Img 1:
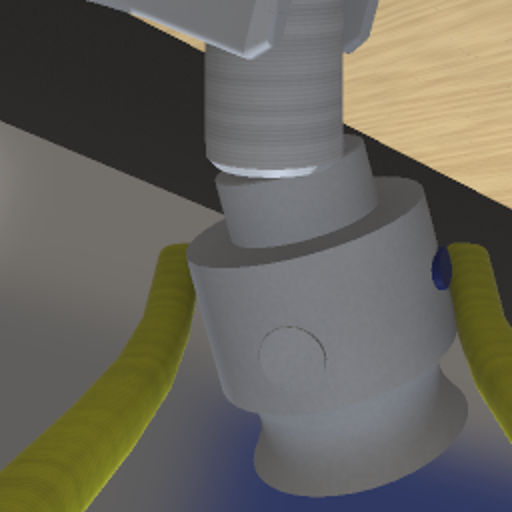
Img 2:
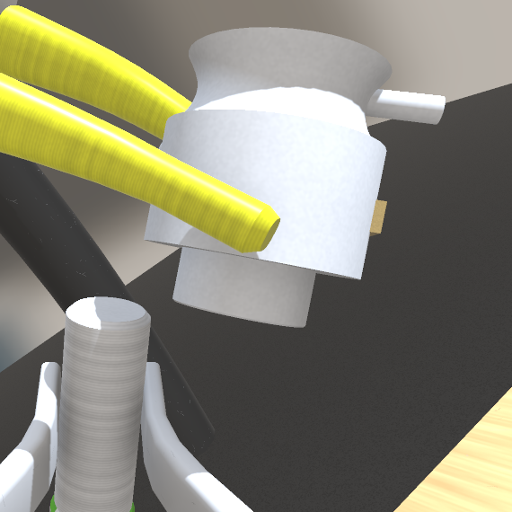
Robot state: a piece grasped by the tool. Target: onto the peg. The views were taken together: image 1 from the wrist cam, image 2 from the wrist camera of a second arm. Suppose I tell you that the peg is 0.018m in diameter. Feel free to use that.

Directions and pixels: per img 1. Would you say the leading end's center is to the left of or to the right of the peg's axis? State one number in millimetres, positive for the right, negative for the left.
2

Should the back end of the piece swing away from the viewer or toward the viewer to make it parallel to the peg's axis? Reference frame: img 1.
Away

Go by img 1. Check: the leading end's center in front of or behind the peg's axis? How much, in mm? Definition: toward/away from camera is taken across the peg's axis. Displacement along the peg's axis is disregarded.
Behind, 27 mm

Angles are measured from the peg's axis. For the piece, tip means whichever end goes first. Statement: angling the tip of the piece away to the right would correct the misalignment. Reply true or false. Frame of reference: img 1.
true

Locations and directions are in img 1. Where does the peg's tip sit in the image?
[274, 162]

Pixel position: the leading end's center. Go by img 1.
[289, 157]

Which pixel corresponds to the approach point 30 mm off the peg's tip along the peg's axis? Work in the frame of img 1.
[275, 382]

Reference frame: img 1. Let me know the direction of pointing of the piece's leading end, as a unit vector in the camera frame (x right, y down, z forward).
[-0.25, -0.97, -0.07]

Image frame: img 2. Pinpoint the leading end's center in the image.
[237, 312]

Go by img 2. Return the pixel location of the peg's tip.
[109, 308]

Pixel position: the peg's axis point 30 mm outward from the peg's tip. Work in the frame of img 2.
[120, 165]

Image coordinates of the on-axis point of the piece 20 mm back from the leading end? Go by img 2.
[257, 207]

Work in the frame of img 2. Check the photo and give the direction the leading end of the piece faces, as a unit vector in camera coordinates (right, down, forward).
[-0.19, 0.98, 0.03]

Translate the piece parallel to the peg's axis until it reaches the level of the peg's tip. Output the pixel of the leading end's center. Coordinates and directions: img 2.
[233, 340]

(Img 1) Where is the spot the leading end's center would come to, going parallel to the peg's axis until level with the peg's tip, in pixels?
[288, 122]

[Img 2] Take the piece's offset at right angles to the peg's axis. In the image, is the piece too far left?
No

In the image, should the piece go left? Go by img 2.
Yes

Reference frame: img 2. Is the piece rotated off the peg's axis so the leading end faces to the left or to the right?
Left

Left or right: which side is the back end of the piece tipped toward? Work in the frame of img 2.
Right
